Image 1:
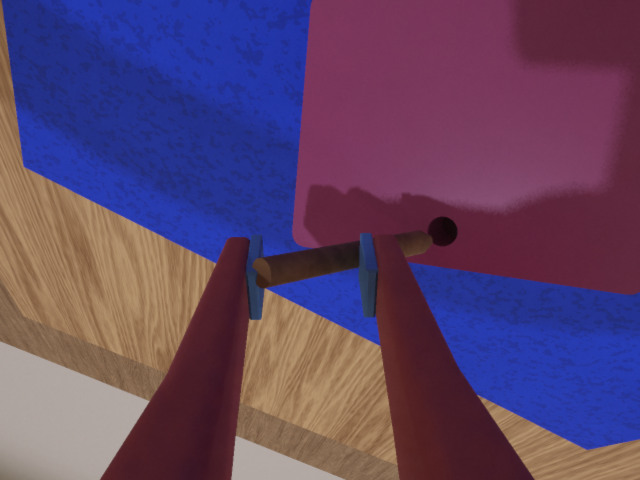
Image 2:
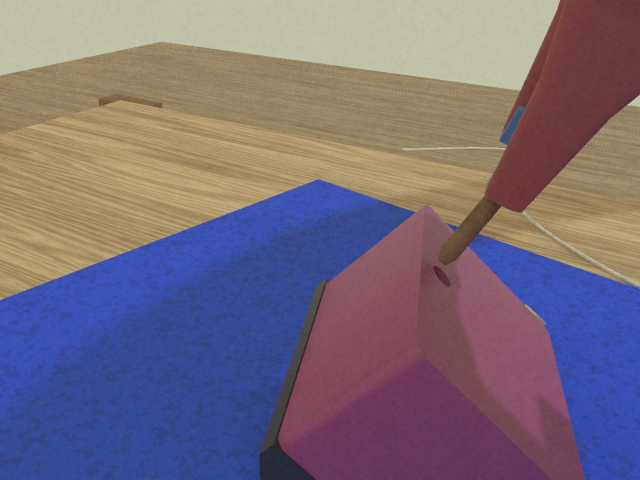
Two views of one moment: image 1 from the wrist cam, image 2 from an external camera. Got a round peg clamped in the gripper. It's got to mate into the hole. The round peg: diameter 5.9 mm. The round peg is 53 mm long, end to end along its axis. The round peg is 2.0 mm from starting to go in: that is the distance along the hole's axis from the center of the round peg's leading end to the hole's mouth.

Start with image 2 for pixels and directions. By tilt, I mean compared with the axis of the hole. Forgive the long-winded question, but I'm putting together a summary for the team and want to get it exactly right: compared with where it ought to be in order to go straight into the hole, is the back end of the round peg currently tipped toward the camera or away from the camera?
Away
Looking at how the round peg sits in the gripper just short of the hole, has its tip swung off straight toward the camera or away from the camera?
Its tip has swung 22° toward the camera.
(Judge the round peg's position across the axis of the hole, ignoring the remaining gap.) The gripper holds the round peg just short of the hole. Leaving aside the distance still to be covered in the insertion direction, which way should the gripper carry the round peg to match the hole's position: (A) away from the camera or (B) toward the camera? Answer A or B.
B
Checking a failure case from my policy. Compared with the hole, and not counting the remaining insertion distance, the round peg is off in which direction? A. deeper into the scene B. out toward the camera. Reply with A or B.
A
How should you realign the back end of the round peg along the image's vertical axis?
Tilt it down
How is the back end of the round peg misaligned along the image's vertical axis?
Tilted up
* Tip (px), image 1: (427, 240)
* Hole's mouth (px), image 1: (442, 231)
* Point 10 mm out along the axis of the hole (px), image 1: (435, 235)
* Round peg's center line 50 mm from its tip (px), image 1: (273, 270)
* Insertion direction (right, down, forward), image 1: [0.35, -0.10, 0.93]
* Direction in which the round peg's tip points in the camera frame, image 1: [0.71, -0.11, 0.69]
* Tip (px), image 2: (441, 262)
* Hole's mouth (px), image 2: (442, 276)
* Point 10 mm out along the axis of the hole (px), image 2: (468, 256)
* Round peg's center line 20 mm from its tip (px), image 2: (484, 210)
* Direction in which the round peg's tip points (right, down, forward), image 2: [-0.64, 0.77, 0.02]
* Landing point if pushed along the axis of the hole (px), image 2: (436, 265)
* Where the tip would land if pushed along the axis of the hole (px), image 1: (428, 239)
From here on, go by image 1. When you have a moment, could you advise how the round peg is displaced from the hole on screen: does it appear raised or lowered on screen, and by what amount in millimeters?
Lowered, 2 mm
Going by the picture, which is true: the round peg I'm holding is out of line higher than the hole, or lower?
lower
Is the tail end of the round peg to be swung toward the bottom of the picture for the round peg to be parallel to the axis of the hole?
No
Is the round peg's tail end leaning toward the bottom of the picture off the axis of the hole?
Yes
